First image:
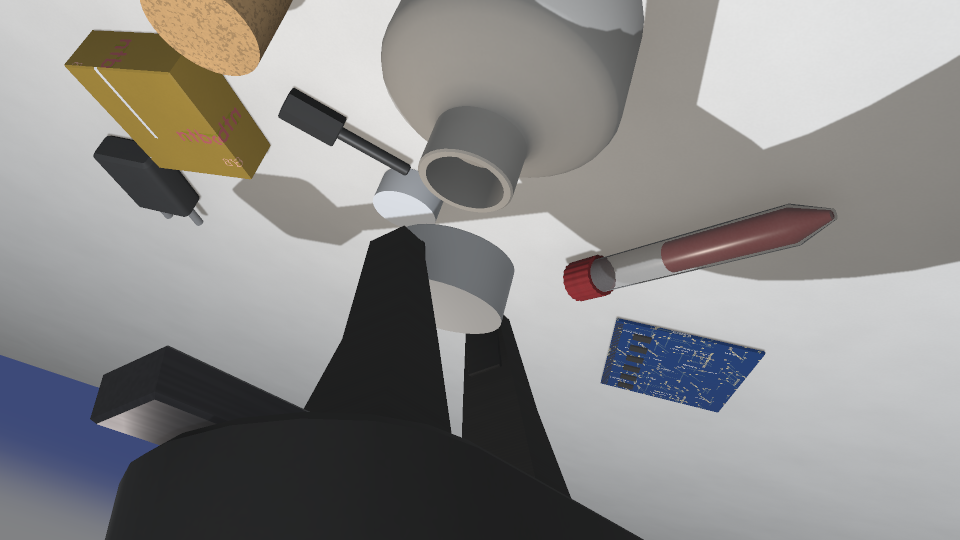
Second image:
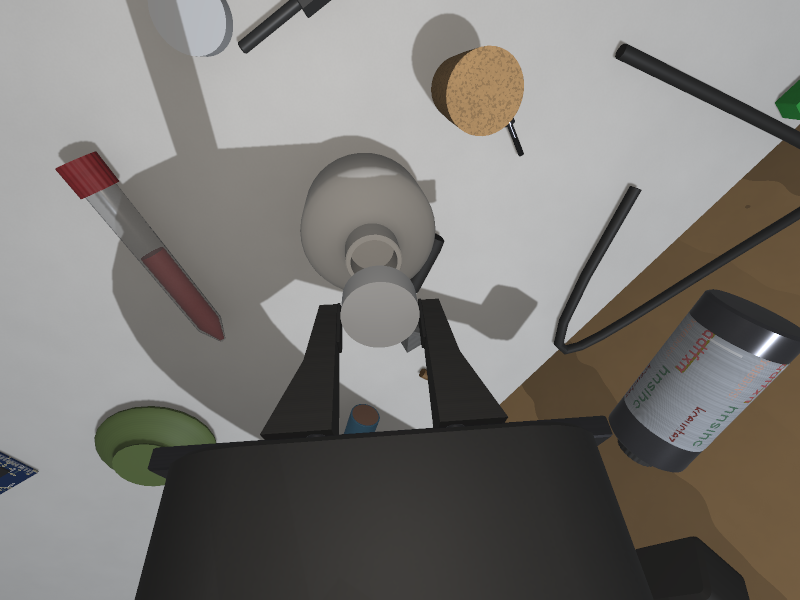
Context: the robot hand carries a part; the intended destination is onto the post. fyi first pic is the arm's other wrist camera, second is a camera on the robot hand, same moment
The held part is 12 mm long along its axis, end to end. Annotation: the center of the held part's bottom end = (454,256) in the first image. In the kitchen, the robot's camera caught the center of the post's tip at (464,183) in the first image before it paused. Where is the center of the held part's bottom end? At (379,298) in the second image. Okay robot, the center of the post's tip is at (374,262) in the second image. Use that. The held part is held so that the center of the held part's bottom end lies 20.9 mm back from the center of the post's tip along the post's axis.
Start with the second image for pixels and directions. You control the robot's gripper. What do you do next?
Swing the part's back end 4° right, pivoting on its leading end. Move the part 5 mm closer to the camera. Then guide it straight on.
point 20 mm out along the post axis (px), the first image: (438,254)
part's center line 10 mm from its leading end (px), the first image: (441,297)
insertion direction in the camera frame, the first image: [0.28, -0.84, 0.45]
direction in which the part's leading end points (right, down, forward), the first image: [0.25, -0.88, 0.41]
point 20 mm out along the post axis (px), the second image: (378,285)
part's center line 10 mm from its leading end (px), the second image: (380,312)
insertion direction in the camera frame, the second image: [-0.13, -0.51, 0.85]
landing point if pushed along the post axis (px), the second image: (374,272)
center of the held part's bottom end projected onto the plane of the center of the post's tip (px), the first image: (481,181)
